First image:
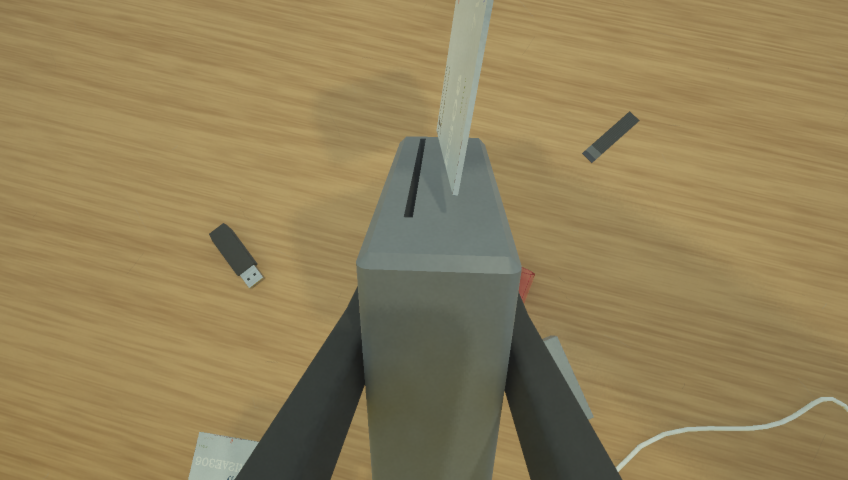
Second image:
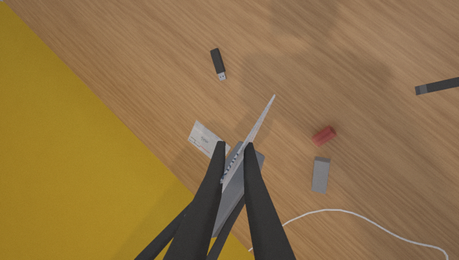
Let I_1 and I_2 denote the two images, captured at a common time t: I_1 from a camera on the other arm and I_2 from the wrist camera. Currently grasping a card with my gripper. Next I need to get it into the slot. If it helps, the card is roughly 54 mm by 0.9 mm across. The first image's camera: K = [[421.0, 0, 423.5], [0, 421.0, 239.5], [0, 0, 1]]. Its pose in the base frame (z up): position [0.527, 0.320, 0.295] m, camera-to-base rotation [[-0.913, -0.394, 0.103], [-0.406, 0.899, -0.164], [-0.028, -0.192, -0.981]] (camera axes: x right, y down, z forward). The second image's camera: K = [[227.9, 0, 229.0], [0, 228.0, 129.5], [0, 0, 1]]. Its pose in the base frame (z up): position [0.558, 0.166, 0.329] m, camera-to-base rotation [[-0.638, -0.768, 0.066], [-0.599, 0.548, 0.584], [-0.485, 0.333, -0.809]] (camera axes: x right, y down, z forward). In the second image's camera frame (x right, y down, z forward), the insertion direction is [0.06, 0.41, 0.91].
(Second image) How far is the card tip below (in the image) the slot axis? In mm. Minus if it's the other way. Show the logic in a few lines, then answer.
Tip at (228, 181), slot at (224, 175)
Gap along the axis ≈ 3.9 mm
Pushed straight in, it lands at (229, 182)
Its miss has a component of 7.1 px toward the bottom of the picture
Scale that way ≈ 1.31 px/mm
Offset = 7.1 / 1.31 = 5.4 mm
Final answer: 5.4

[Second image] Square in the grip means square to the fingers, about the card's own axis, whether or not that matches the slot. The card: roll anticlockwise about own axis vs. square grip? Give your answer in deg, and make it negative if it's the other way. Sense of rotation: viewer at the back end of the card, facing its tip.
-29

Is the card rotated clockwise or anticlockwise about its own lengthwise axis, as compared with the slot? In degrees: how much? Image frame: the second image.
4 degrees anticlockwise

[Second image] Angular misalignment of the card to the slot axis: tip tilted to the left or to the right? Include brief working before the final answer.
Tip at (228, 181)
50 mm back along its center line: (235, 165)
If it were straight, that would be at (223, 162)
The difference has a component of 12.0 px to the right
At about 1.85 px/mm, that's 12.0 / 1.85 = 6.5 mm
Its back end leans asin(6.5 / 50) = 7° that way, so its tip points to the left
Final answer: Left

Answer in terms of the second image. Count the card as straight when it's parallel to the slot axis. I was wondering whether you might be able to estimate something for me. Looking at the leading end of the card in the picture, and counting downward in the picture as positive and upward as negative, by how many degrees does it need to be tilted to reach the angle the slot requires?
+2°

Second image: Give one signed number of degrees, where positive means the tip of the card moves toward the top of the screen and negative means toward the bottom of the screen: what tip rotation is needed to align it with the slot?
-2
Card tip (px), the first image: (444, 155)
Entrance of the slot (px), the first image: (417, 168)
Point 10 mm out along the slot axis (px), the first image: (417, 124)
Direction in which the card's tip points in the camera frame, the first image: [-0.14, 0.89, 0.43]
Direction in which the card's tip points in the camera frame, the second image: [-0.07, 0.38, 0.92]
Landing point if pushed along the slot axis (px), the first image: (443, 172)
